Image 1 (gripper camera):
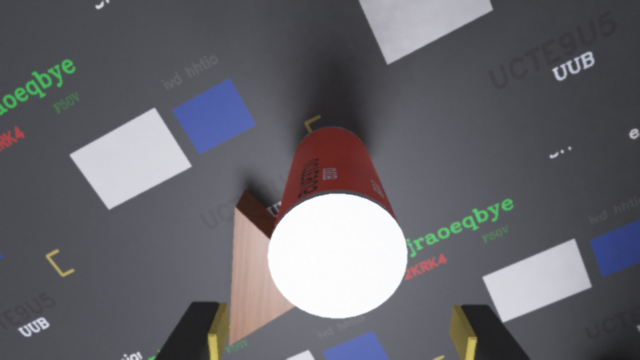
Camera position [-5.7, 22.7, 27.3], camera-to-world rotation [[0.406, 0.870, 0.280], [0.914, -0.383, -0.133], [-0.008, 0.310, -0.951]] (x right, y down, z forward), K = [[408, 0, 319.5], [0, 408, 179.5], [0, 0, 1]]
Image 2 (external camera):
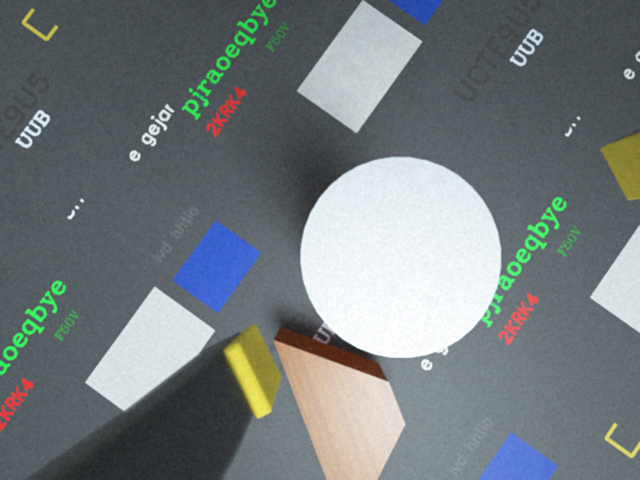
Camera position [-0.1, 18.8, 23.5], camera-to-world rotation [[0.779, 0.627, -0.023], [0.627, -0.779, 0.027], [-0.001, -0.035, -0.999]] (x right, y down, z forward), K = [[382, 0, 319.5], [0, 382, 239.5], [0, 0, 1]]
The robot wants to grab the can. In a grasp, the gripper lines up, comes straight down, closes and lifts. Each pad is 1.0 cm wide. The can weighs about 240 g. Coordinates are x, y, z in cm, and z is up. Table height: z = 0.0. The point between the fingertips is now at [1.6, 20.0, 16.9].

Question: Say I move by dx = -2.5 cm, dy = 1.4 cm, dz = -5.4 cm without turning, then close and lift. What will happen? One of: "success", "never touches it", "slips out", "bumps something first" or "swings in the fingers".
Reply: slips out

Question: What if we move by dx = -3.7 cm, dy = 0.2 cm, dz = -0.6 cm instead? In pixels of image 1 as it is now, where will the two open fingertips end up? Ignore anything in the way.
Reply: [179, 202] and [410, 205]

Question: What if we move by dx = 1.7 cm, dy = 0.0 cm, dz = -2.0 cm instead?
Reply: [263, 317] and [448, 319]
